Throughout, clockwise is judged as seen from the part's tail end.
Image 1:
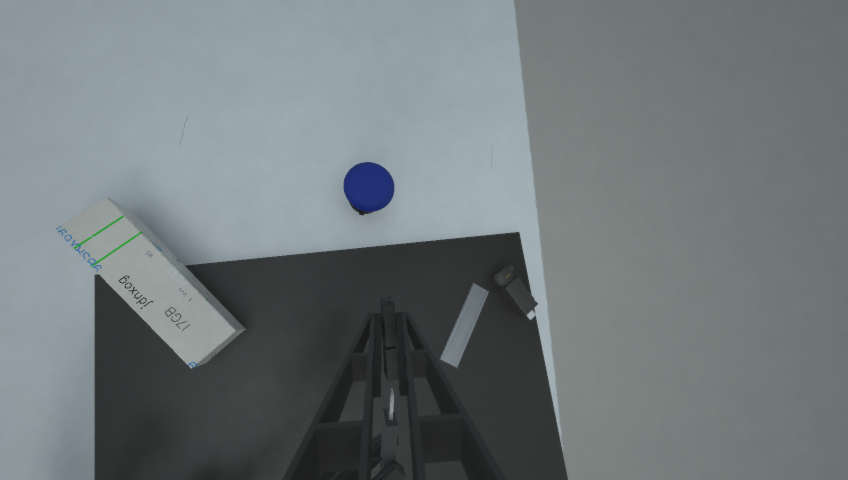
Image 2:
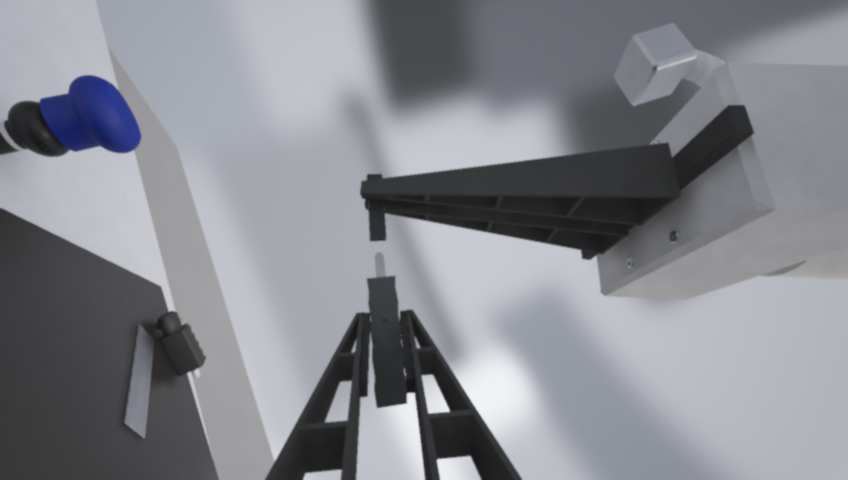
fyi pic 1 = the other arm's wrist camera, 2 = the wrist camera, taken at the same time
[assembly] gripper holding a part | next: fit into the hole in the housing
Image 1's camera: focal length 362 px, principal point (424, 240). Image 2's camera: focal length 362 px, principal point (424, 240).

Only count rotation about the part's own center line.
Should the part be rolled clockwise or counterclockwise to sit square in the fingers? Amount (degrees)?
0°

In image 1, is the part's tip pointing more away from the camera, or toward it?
Toward
